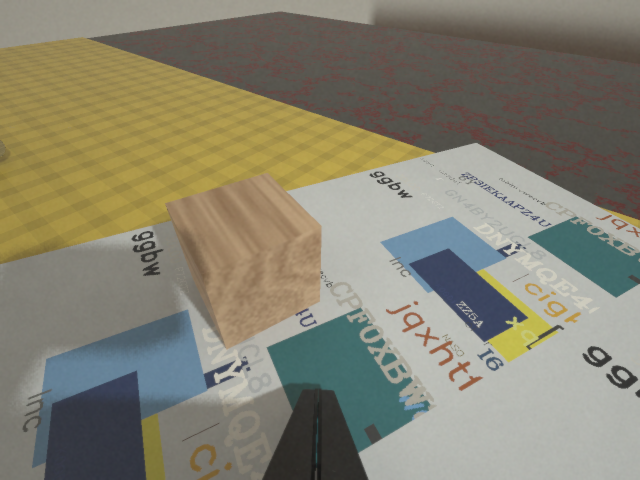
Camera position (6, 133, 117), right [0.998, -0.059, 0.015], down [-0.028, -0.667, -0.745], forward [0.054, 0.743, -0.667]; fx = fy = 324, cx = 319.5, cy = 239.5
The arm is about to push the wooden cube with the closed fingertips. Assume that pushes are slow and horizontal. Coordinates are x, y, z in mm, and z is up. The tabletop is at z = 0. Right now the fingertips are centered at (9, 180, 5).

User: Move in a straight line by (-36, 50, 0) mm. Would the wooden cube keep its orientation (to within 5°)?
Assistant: No.

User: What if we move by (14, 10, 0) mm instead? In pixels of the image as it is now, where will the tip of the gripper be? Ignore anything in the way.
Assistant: (355, 363)
